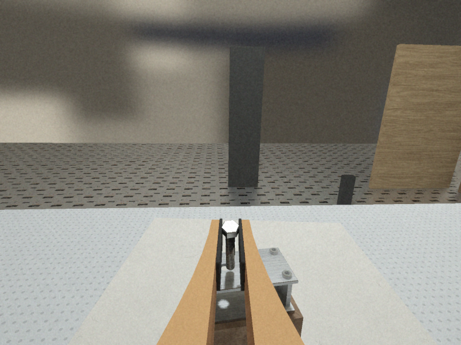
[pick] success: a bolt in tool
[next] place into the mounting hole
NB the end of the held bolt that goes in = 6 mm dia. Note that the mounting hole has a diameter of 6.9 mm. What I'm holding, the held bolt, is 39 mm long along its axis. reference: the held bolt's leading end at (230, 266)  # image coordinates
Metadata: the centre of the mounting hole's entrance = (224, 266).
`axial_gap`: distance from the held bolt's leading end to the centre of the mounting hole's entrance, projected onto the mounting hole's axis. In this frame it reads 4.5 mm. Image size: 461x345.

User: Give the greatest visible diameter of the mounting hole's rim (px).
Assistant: 10 px
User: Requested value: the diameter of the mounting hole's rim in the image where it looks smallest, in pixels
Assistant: 7 px
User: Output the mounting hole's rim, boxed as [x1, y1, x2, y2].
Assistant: [219, 263, 230, 270]
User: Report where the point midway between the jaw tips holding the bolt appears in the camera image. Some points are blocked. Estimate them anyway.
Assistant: (230, 230)
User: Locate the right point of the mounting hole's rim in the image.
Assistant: (230, 267)
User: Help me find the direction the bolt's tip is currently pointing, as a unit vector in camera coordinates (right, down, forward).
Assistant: [0.00, 0.81, 0.59]
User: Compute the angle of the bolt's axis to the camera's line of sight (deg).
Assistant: 33 degrees
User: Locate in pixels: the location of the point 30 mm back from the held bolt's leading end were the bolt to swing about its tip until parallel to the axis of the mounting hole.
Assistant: (231, 225)
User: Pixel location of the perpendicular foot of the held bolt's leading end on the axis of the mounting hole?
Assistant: (225, 261)
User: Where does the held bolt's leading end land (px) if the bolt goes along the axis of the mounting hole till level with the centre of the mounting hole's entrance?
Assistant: (230, 272)
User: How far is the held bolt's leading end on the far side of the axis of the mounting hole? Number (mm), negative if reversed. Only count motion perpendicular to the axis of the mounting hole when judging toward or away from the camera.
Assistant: -5.0
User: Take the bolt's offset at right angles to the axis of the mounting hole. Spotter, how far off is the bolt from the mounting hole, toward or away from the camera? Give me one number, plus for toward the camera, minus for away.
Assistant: +5.0 mm
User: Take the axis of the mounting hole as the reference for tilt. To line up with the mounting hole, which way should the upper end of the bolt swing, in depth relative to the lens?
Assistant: Away from the lens
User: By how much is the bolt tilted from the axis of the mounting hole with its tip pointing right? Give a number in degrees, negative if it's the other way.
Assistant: +1
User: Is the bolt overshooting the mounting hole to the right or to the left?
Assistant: right
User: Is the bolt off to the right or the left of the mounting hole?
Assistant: It's off to the right.
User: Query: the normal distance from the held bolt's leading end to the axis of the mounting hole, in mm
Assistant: 6.2 mm
